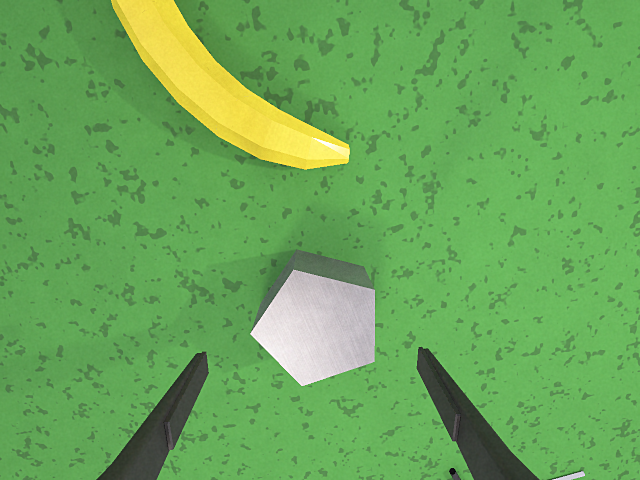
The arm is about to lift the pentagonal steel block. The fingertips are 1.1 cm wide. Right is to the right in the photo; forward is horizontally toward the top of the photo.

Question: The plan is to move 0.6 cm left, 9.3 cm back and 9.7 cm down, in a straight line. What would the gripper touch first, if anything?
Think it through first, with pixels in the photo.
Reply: Path of the gripper's tip: [313, 359] to [306, 383]
Height above the table: 8.1 cm to -1.6 cm
After 11.4 cm, a finger hits the table at [367, 374].
Answer: The table
